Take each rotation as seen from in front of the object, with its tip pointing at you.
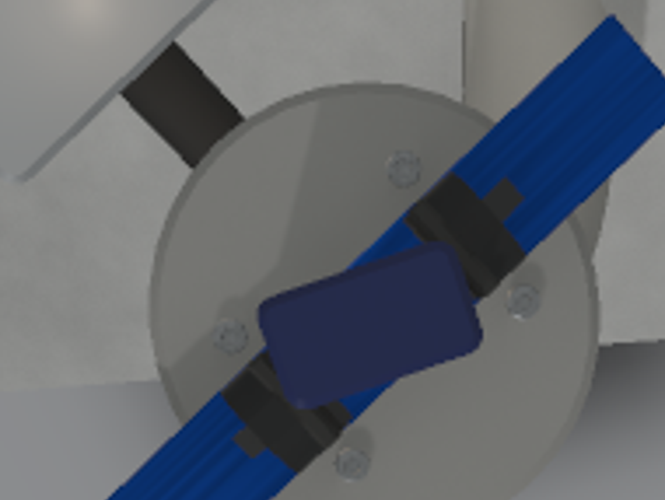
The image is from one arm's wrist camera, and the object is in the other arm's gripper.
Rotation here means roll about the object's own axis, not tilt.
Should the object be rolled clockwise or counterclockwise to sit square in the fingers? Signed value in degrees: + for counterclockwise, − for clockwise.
+24
